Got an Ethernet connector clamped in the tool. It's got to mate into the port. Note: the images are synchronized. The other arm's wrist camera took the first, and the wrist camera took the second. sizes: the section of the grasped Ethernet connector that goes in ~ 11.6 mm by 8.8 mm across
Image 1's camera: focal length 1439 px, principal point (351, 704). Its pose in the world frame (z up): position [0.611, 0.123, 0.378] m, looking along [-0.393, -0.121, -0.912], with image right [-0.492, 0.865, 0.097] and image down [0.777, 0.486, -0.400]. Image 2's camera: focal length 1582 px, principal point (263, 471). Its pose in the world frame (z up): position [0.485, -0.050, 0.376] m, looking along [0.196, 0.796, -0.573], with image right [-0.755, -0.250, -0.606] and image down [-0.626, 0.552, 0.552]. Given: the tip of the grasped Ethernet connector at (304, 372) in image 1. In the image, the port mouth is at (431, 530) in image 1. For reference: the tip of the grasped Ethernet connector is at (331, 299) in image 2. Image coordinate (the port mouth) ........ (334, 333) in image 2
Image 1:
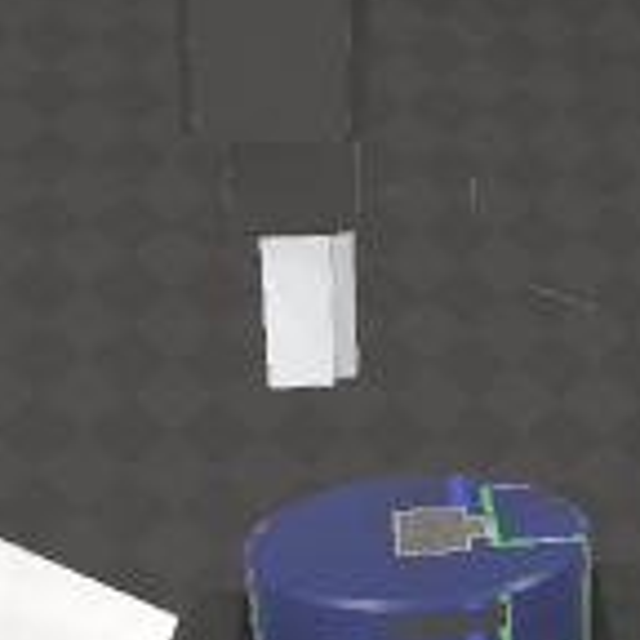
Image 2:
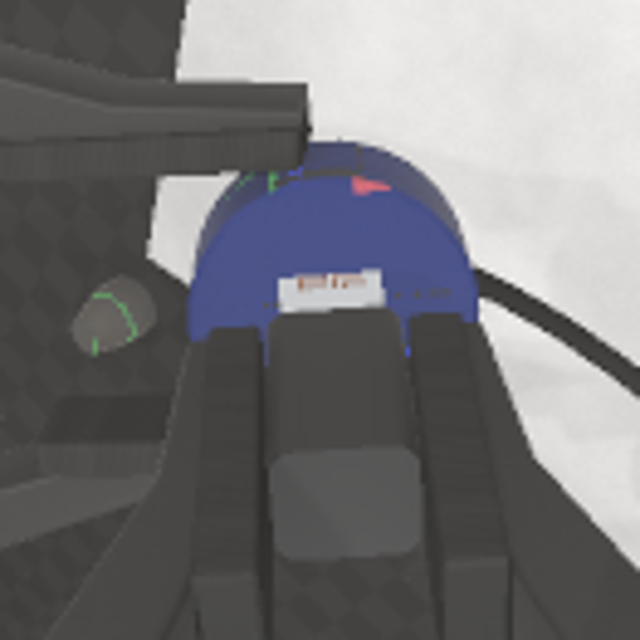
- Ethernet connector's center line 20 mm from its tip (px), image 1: (294, 170)
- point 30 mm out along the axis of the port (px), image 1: (414, 251)
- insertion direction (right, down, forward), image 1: [0.08, 0.88, 0.47]
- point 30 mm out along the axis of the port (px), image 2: (341, 436)
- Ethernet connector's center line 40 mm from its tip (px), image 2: (344, 477)
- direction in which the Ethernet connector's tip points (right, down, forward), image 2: [0.01, -0.51, 0.86]
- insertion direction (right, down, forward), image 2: [0.01, -0.47, 0.88]
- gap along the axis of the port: 18.6 mm
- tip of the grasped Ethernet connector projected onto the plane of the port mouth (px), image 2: (327, 245)
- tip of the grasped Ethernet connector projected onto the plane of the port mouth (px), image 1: (321, 538)
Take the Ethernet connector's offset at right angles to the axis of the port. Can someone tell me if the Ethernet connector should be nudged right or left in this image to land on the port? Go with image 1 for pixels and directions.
It should be nudged right.
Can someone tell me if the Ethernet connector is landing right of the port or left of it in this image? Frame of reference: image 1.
It's landing left of it.
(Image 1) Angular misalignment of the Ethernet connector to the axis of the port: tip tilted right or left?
left
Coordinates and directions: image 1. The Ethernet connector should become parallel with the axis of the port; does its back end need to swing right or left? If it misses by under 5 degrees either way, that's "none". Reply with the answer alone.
none
